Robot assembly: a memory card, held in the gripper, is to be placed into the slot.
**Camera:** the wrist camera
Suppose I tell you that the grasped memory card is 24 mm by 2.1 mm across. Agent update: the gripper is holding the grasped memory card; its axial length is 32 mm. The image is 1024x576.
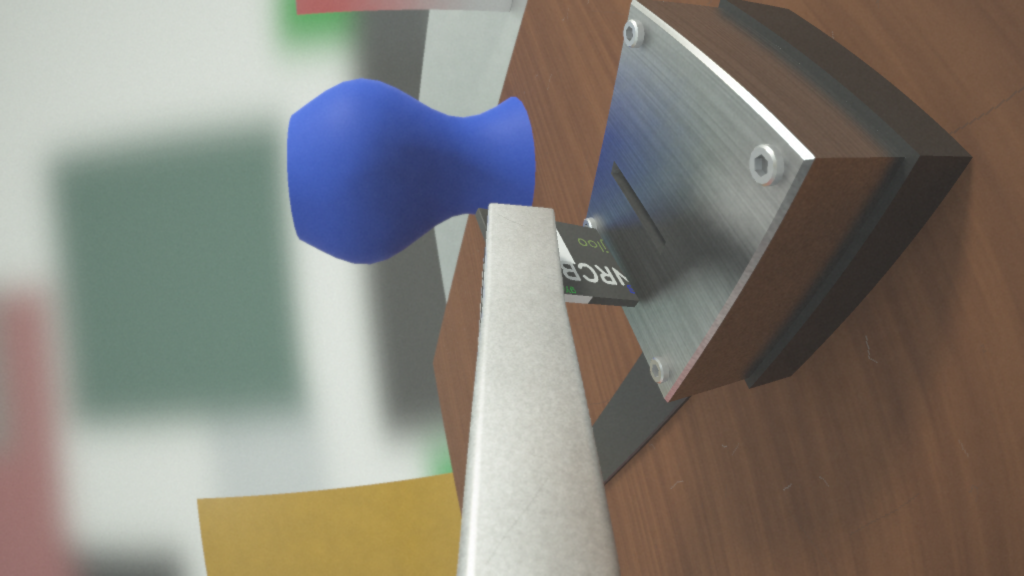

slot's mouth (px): [636, 204]
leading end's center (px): [614, 265]
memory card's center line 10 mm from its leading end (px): [580, 260]
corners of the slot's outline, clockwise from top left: [613, 160], [665, 241], [660, 254], [610, 173]
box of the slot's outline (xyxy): [610, 160, 665, 254]
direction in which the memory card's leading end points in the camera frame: [0.87, 0.08, 0.49]
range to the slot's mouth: 10.4 cm
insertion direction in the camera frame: [0.96, -0.16, 0.22]

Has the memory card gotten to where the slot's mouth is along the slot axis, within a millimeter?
yes
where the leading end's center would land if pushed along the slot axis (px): [618, 265]
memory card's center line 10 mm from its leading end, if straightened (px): [574, 272]

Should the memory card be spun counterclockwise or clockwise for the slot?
Clockwise

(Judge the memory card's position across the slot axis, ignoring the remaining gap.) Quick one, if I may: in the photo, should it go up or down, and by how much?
Up, 12.6 mm

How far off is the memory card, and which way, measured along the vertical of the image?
12.6 mm toward the bottom

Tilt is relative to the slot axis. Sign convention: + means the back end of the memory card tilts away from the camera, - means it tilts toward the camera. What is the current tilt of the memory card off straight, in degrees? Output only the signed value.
-17

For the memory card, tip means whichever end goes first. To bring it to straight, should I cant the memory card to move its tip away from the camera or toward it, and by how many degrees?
Tip toward the camera, 17°

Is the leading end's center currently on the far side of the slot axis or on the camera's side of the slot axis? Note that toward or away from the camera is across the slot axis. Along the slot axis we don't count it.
far side

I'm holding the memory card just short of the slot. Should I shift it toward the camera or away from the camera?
I should shift it toward the camera.

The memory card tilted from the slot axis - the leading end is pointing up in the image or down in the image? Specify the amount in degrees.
down, 14 deg

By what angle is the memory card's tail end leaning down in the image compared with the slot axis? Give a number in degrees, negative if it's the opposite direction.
-14
